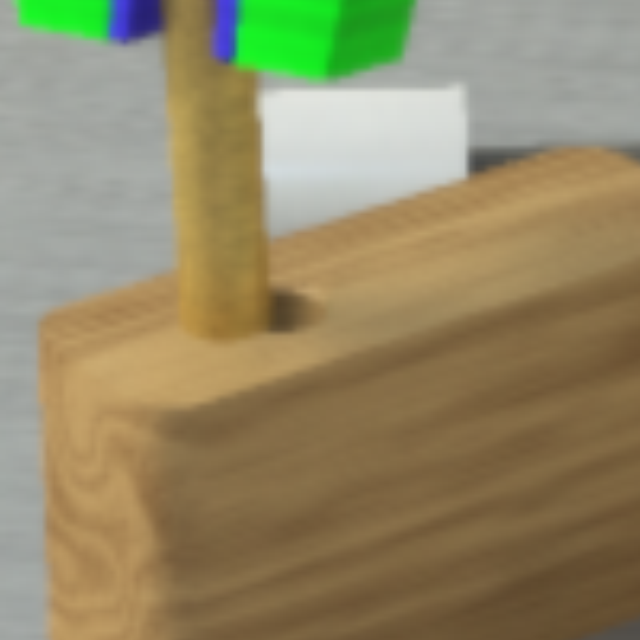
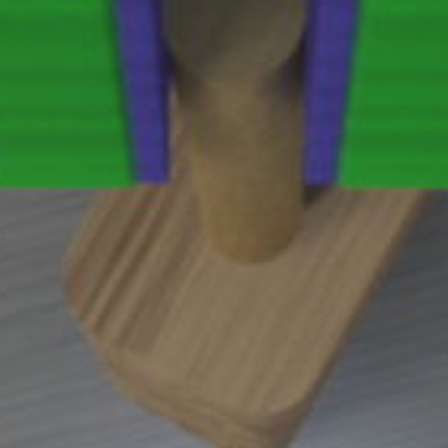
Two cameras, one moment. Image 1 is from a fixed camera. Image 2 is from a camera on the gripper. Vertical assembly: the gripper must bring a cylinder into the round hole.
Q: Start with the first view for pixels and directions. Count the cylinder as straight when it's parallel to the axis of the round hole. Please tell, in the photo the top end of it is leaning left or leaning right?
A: left
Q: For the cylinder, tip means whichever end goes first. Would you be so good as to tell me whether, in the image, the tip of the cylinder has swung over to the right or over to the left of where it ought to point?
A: It has swung 1.7° over to the right.
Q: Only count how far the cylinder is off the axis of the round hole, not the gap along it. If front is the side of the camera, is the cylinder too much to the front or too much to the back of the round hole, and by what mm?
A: Too much to the front, 3.4 mm.
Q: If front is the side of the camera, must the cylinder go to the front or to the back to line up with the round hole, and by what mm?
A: To the back, 3.4 mm.
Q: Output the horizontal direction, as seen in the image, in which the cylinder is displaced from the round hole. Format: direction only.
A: left
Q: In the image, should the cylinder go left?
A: No
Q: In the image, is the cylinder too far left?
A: Yes
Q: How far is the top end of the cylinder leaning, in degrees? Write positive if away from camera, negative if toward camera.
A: +1.9°
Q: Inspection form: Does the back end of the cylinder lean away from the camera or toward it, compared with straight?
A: The back end leans 1.9° away from the camera.
